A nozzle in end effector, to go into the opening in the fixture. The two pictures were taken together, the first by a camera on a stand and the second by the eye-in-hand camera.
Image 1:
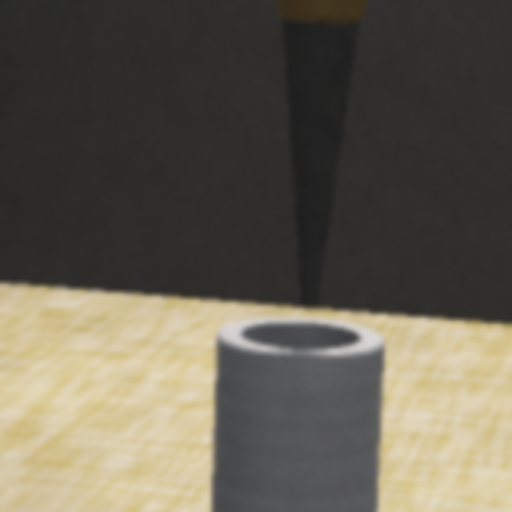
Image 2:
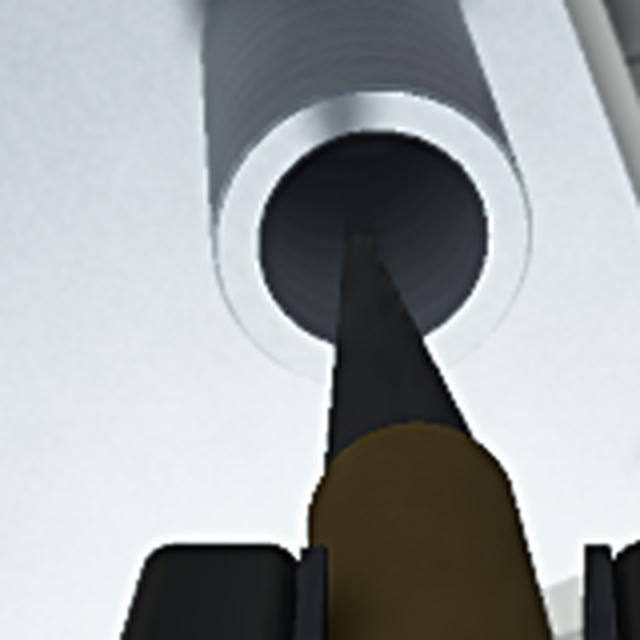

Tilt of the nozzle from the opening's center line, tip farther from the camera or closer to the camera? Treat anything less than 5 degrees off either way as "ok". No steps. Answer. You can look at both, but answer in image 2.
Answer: ok
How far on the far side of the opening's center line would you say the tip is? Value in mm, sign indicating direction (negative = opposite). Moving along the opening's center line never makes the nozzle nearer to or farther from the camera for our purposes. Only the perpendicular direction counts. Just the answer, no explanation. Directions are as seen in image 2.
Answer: -1.3
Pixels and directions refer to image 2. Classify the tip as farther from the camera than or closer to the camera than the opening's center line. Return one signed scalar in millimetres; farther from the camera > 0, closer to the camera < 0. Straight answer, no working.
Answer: -1.3
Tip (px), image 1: (309, 308)
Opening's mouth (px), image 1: (300, 335)
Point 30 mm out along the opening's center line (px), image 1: (309, 116)
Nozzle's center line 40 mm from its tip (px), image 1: (321, 11)
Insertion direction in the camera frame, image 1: [-0.03, 0.99, 0.14]
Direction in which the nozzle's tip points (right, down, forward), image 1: [-0.03, 0.99, 0.12]
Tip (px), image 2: (358, 247)
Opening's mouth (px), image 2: (373, 240)
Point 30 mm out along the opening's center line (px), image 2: (410, 420)
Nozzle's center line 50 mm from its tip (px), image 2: (430, 613)
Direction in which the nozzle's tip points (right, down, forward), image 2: [-0.13, -0.18, 0.97]
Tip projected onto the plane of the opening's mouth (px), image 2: (354, 226)
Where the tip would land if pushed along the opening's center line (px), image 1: (308, 338)
